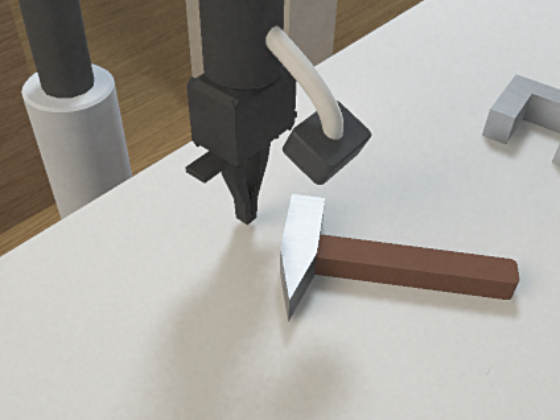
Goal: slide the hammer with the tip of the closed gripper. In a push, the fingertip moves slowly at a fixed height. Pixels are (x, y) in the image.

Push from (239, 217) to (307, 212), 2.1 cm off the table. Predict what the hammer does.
It slides, and turns clockwise by about 25° (seen from above).
